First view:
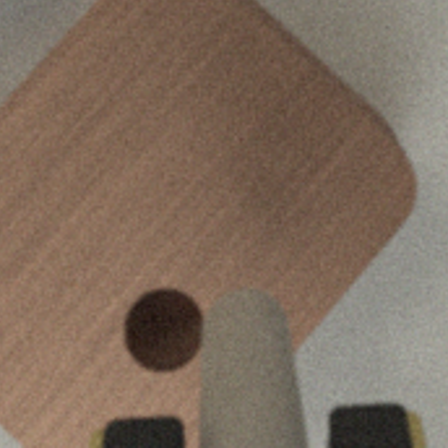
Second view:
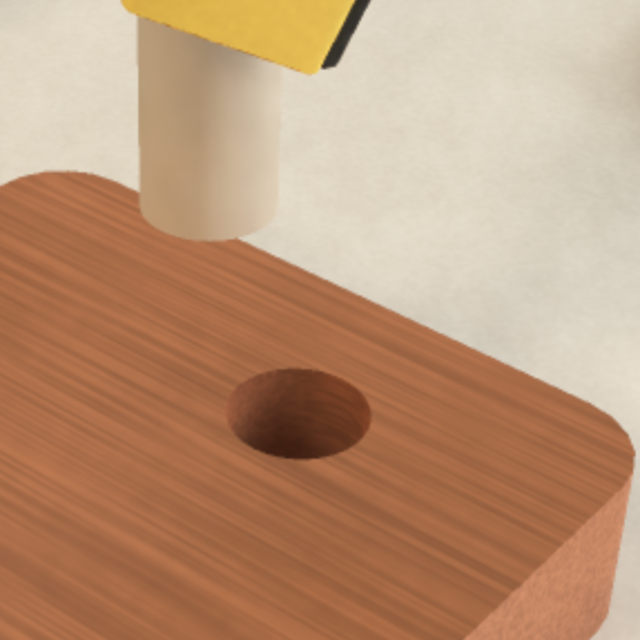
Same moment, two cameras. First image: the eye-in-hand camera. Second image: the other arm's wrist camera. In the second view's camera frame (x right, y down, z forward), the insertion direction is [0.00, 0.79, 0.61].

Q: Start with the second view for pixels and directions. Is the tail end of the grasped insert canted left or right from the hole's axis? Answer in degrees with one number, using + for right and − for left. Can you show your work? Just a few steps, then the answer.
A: Leading end at [208, 204]
10 mm back along its center line: [209, 85]
If it were straight, that would be at [210, 88]
The difference has a component of 1.3 px left
At about 13.72 px/mm, that's 1.3 / 13.72 = 0.1 mm
Its tail end leans asin(0.1 / 10) = 1° that way, so its leading end points right
Answer: -1
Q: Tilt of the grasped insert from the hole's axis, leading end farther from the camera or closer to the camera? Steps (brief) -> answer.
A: Leading end at [208, 204]
10 mm back along its center line: [209, 85]
If it were straight, that would be at [210, 88]
The difference has a component of 2.6 px farther from the camera
At about 6.91 px/mm, that's 2.6 / 6.91 = 0.4 mm
Its tail end leans asin(0.4 / 10) = 2° that way, so its leading end points closer to the camera
Answer: closer
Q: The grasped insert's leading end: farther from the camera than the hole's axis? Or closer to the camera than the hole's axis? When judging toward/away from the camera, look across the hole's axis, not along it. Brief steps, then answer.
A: The second view: leading end at [208, 204], hole at [298, 412]
The first view: leading end at [245, 333], hole at [164, 330]
Let g be the gap along the axis, d the offset away from the second view's camera, and s the offset to the right in the second view
s ≈ -7.3 mm
In the second view it looks 15.3 mm out along the axis: 0.78 g + 0.62 d + 0.02 s = 15.3
In the first view it looks 9.6 mm across the axis (right is positive): 1.0 d + 0.08 s = 9.6
Solving: g = 11.7 mm, d = 10.2 mm
Answer: farther
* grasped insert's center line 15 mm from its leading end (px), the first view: [252, 427]
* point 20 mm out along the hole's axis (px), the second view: [309, 186]
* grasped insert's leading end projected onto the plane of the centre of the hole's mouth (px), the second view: [206, 328]
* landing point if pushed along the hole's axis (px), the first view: [245, 279]
